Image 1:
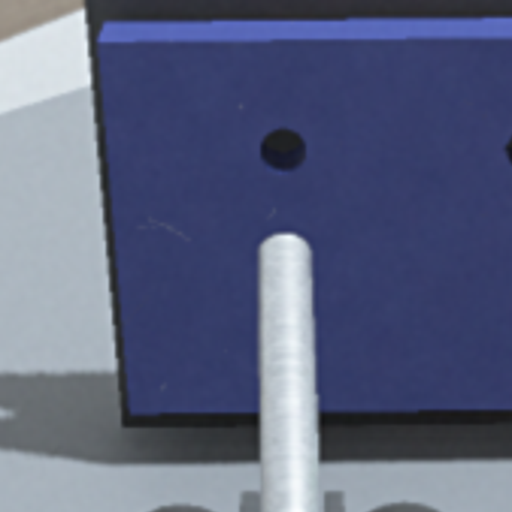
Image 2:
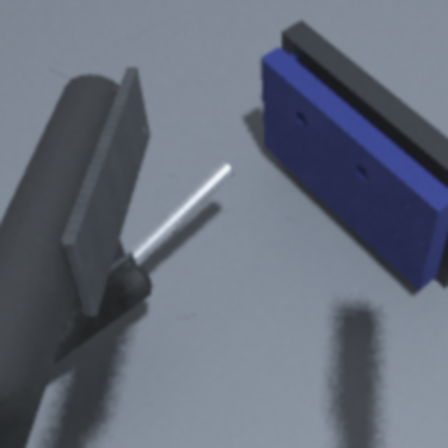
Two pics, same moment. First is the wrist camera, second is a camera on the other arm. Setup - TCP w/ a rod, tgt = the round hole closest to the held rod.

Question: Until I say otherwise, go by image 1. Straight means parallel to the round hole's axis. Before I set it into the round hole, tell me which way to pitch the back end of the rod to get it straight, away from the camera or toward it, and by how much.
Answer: Toward the camera by 19°
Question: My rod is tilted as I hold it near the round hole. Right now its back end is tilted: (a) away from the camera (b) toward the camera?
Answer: a
